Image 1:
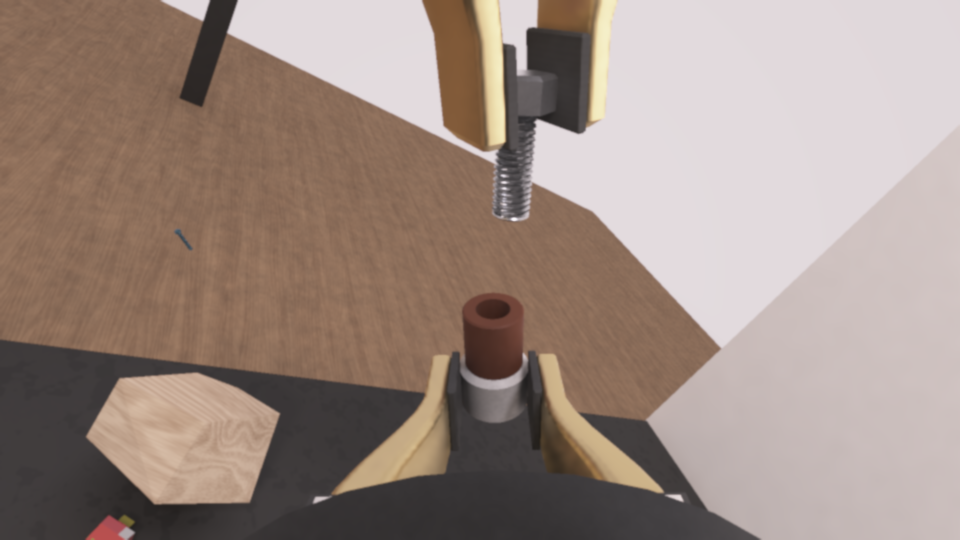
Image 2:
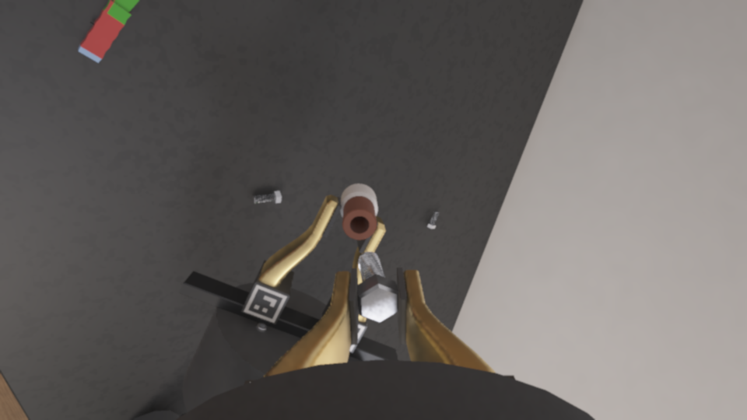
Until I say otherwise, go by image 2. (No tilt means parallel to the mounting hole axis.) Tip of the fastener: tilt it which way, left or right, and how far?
5° to the right
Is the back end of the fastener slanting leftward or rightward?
It slants rightward.
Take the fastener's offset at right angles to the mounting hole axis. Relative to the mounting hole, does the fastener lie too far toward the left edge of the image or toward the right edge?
It lies too far toward the right edge.
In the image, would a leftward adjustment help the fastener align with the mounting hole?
Yes
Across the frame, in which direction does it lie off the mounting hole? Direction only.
right
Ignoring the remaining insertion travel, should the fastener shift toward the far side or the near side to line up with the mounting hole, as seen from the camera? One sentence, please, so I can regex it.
It should shift toward the near side.
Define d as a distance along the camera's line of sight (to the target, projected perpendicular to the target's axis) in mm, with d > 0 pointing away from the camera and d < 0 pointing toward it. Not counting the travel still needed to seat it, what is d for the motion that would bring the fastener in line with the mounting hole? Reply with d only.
-3.1
